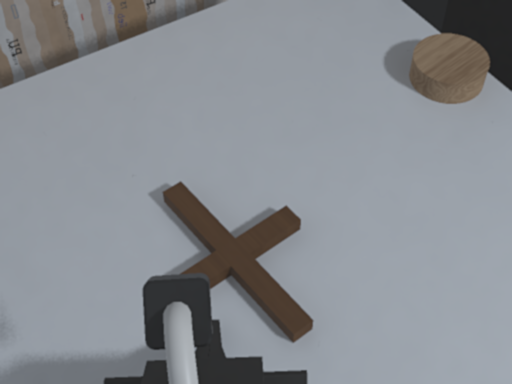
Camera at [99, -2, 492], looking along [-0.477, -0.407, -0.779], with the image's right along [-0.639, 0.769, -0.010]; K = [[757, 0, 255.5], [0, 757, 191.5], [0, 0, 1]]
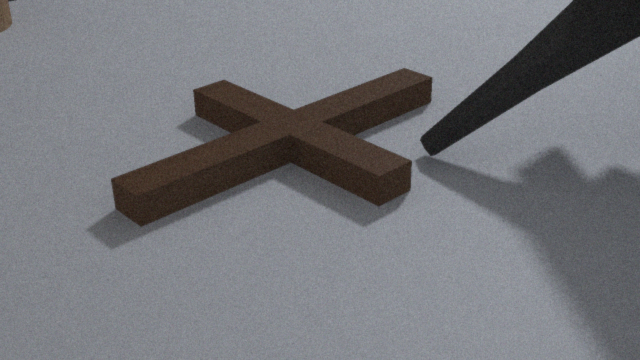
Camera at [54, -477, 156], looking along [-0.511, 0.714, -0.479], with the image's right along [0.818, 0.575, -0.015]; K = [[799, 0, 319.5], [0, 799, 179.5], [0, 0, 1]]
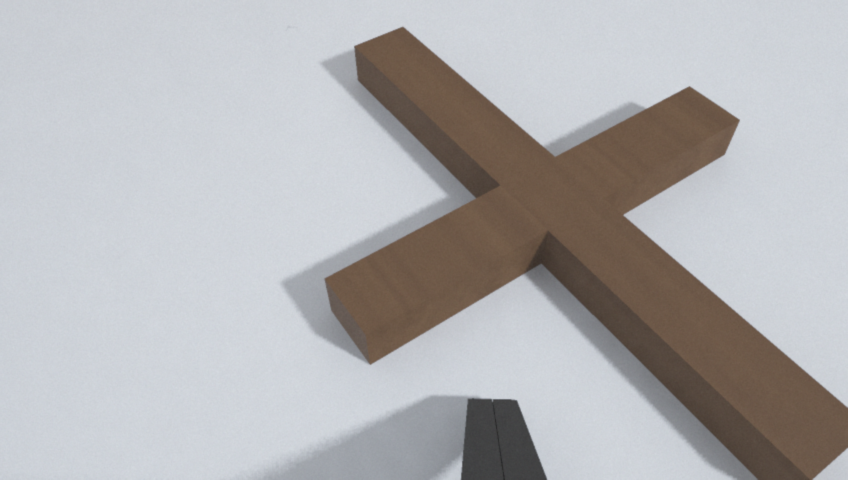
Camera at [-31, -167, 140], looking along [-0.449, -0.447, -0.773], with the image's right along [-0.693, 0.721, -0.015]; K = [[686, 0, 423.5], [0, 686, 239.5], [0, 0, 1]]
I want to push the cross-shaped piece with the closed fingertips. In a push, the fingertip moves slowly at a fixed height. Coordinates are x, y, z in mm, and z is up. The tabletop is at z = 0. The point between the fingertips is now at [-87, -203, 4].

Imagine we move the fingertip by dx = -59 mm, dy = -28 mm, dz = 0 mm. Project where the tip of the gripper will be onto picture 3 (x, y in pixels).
[553, 193]

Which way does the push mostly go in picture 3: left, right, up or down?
up

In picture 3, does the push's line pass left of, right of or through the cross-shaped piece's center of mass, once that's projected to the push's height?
Through it

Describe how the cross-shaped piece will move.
It slides along with almost no turn.

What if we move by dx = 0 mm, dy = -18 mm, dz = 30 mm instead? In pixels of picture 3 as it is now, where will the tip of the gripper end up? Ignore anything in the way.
[429, 278]

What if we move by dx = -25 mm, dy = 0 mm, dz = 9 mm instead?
[567, 313]
